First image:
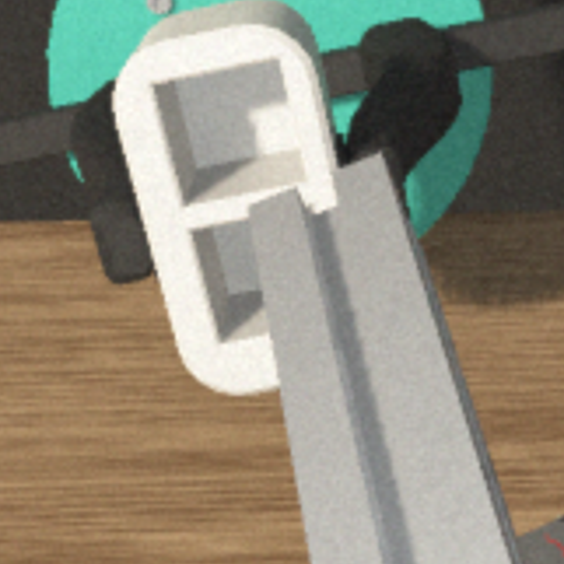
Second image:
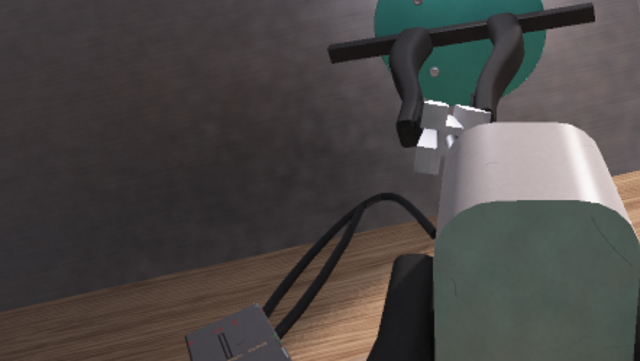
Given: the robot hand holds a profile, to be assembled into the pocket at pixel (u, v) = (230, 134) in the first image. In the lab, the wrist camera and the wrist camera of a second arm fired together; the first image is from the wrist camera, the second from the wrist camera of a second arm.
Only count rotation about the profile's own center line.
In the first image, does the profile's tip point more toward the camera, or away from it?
away
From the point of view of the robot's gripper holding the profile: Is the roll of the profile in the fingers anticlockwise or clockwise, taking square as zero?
anticlockwise
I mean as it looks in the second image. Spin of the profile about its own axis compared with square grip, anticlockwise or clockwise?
clockwise
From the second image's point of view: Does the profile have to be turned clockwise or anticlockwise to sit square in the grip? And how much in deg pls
17.6 degrees anticlockwise
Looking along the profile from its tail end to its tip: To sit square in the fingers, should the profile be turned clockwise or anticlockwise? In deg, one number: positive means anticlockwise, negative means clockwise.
-17.6
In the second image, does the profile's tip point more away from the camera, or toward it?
toward
